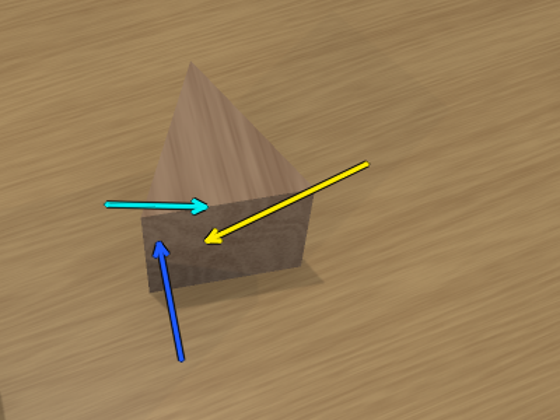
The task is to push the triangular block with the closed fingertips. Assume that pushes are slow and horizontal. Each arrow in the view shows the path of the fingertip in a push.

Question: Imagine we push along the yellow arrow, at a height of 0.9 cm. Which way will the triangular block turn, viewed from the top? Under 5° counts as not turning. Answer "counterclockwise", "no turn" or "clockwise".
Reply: clockwise
